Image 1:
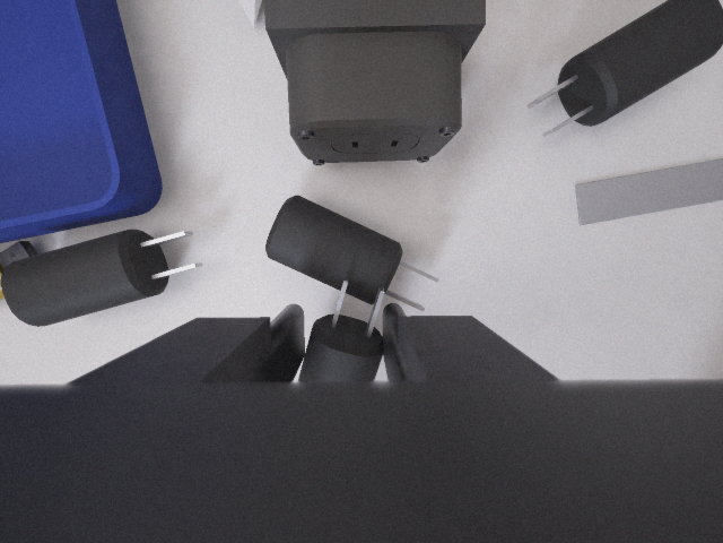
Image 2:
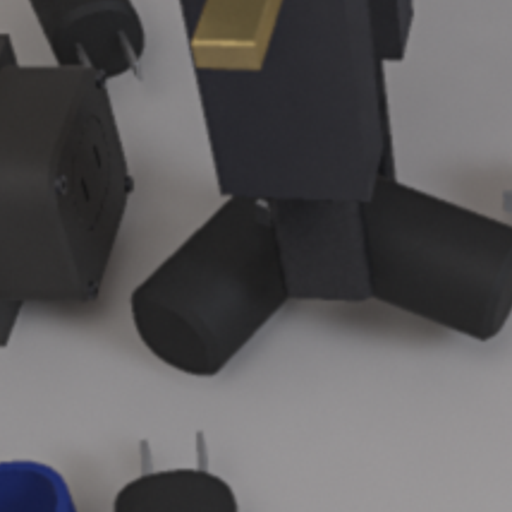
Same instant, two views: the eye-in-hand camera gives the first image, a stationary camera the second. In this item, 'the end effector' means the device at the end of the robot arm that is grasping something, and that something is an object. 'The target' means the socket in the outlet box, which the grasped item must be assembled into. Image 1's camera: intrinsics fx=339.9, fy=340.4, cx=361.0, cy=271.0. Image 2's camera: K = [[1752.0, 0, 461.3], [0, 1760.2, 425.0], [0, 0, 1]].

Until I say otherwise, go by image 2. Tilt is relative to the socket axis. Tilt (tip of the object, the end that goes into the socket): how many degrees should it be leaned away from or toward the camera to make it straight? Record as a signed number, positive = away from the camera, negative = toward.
-7°
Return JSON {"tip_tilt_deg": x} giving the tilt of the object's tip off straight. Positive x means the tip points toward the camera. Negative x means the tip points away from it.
{"tip_tilt_deg": -7}
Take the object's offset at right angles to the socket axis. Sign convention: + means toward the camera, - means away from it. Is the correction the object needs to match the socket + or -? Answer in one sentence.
The correction is -.
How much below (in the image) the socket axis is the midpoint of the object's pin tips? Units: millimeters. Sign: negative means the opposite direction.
5
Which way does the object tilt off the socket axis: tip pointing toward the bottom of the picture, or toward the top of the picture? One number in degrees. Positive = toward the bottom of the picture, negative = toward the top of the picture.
-19
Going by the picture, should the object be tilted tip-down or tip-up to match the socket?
tip-down
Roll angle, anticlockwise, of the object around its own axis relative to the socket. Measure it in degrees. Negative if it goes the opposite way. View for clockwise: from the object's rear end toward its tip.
1
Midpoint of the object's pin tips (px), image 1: (364, 283)
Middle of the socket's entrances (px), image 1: (374, 144)
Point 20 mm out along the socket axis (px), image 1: (376, 206)
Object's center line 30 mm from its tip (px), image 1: (341, 358)
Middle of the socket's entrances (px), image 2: (91, 173)
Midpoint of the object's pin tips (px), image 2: (268, 194)
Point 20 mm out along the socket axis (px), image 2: (169, 173)
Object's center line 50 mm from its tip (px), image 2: (454, 266)
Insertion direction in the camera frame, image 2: [-0.99, -0.03, 0.12]
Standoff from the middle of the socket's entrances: 45 mm
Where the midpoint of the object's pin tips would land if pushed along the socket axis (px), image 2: (88, 191)
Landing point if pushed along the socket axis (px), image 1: (359, 146)
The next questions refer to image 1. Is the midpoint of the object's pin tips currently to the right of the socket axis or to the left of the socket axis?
Left
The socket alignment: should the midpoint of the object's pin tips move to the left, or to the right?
Right
